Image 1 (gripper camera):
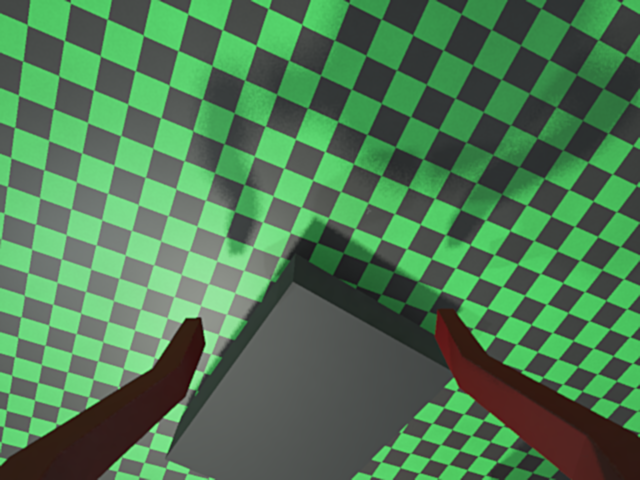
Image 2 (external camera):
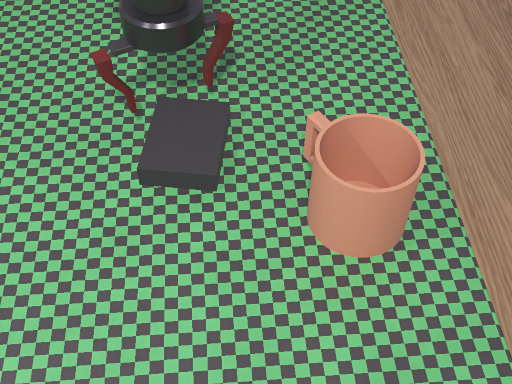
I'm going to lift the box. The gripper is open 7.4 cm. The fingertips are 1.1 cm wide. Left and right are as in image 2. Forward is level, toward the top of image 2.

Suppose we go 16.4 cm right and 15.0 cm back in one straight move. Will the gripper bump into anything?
Yes.
